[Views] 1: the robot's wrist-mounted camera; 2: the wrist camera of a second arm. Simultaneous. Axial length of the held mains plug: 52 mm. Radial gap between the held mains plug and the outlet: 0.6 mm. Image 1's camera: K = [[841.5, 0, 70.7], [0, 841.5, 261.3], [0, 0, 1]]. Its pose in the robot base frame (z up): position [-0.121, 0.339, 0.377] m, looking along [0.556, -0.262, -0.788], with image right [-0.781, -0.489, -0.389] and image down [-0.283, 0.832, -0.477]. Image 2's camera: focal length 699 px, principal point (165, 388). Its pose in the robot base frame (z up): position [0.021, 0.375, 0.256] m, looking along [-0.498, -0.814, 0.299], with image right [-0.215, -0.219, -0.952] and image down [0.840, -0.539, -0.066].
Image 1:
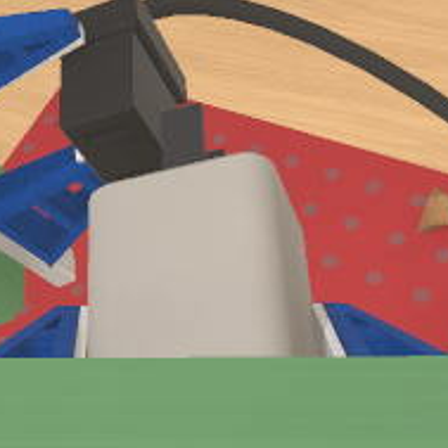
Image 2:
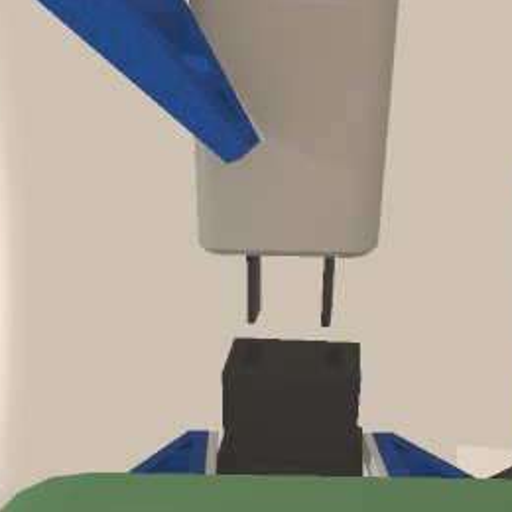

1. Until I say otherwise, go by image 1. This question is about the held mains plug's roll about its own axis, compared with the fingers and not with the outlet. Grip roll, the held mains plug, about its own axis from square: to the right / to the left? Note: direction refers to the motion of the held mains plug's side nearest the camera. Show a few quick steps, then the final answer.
Across its tip, its midline runs from (175, 136) to (213, 126)
Square in the fingers, that would run from (174, 132) to (214, 131)
So it's rolled about 21° to the left
Answer: Left
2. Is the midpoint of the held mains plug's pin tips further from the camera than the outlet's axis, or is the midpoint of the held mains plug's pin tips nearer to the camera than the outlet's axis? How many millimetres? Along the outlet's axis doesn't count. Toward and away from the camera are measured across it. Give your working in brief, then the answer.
Image 1: tip at (194, 131), outlet at (121, 154)
Image 2: tip at (289, 319), outlet at (293, 355)
Let g be the gap along the axis, d the offset away from image 1's camera, and s the offset to the right in image 1
s ≈ 11.9 mm
In image 1 it looks -3.4 mm out along the axis: 0.81 g + 0.59 d - 0.03 s = -3.4
In image 2 it looks -0.8 mm across the axis (right is positive): 0.91 d + 0.41 s = -0.8
Solving: g = 0.8 mm, d = -6.2 mm
Answer: Nearer, 6.2 mm
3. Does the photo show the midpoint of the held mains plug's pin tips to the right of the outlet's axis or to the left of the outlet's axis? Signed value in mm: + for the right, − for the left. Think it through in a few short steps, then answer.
Tip at (194, 131), outlet at (121, 154)
Gap along the axis ≈ 0.7 mm
Pushed straight in, it lands at (194, 128)
Its miss has a component of 73.2 px to the right
Scale that way ≈ 6.13 px/mm
Offset = 73.2 / 6.13 = 11.9 mm
Answer: 11.9
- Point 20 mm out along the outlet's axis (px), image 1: (122, 258)
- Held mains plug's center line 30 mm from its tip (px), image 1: (203, 300)
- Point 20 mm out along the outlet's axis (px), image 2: (296, 232)
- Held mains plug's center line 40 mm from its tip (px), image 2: (296, 71)
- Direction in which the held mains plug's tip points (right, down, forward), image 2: [0.06, 0.88, 0.47]
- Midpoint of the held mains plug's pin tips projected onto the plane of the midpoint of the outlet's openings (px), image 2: (289, 323)
